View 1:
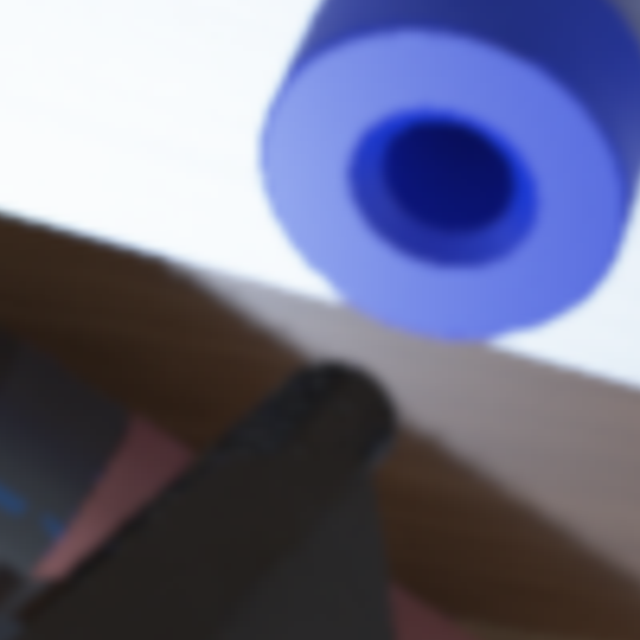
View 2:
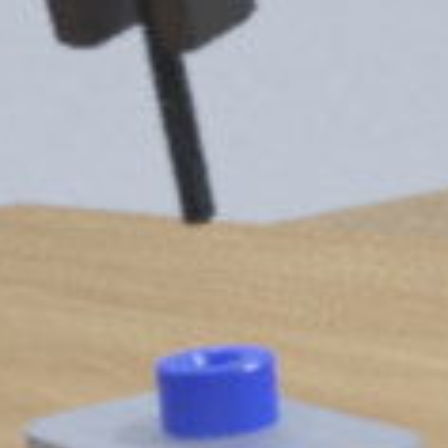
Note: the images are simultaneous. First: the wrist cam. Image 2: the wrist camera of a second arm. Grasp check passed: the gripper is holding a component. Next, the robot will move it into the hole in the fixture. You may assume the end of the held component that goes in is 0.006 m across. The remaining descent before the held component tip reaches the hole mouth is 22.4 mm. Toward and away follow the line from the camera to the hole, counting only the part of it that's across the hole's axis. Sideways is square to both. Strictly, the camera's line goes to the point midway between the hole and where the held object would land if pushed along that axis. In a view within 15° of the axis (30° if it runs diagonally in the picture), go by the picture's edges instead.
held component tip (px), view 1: [341, 413]
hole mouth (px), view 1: [443, 189]
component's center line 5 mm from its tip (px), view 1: [305, 447]
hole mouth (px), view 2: [214, 358]
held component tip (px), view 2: [200, 219]
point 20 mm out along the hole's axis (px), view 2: [202, 234]
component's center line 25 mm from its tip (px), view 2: [167, 64]
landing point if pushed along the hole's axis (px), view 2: [214, 359]
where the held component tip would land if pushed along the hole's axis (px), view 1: [434, 180]

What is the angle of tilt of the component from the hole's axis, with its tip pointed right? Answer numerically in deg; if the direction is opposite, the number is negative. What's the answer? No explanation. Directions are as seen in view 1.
11

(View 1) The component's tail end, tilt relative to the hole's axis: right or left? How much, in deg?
left, 11°

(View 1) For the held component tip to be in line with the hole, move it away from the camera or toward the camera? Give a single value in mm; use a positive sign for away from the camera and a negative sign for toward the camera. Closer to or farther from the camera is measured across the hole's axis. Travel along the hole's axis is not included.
0.4

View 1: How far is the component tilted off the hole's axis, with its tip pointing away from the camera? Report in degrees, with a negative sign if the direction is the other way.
11
